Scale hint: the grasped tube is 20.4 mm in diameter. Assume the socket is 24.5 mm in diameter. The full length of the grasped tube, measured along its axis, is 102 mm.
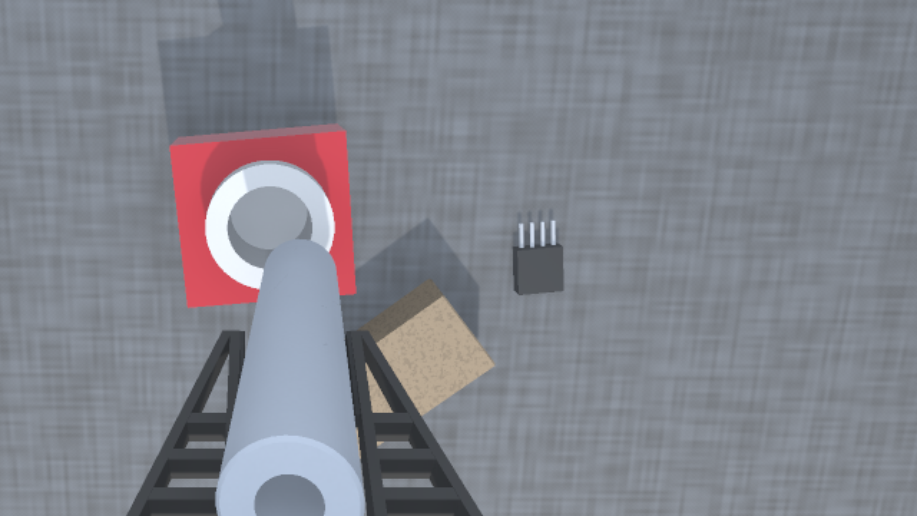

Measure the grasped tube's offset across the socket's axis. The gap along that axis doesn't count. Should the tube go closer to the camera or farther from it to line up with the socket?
Closer
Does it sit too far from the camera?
Yes.
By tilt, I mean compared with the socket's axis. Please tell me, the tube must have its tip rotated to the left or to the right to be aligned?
To the left.
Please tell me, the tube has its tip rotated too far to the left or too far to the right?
Too far to the right.
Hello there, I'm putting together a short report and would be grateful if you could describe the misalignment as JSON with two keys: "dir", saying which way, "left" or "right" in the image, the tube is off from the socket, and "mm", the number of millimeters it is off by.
{"dir": "right", "mm": 6.8}
